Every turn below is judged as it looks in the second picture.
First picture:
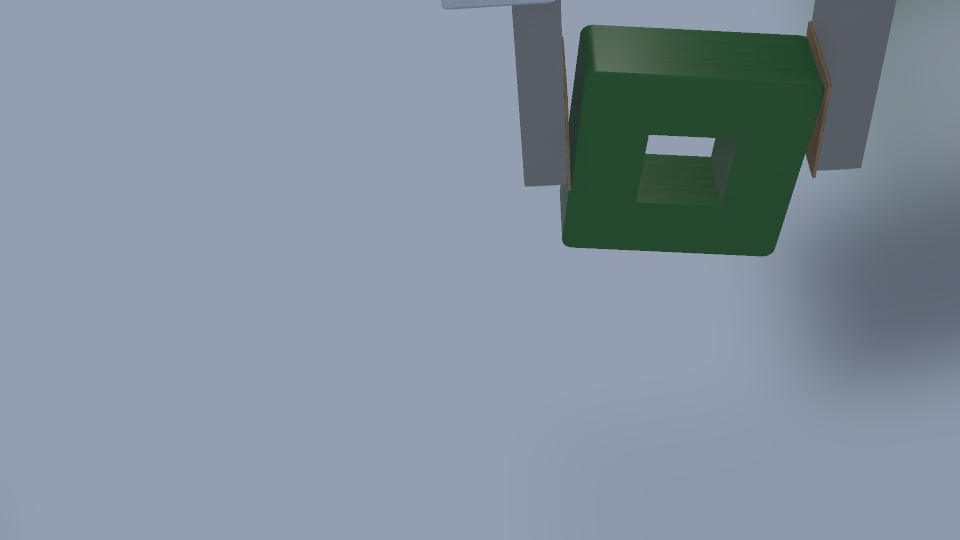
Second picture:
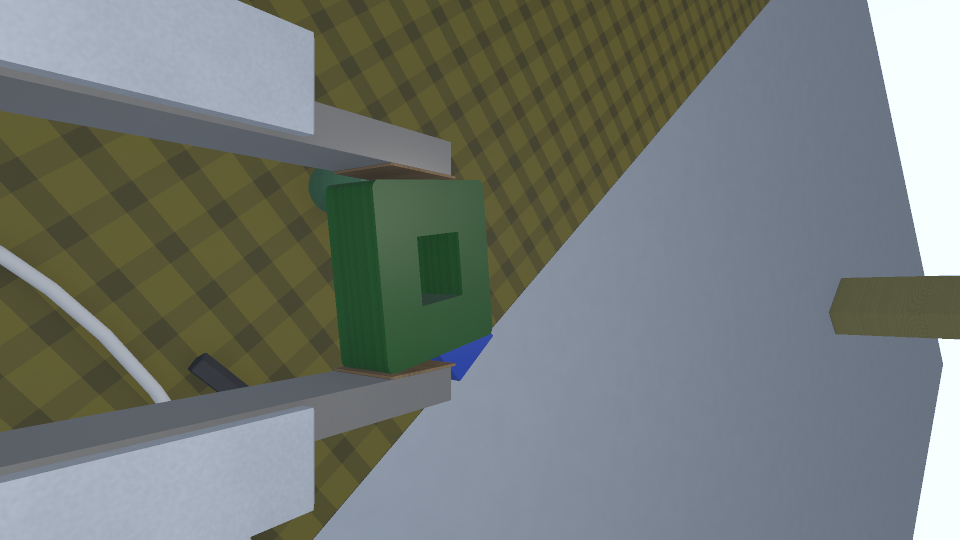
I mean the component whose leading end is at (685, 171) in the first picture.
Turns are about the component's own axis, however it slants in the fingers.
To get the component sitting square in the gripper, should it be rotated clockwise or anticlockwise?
Clockwise
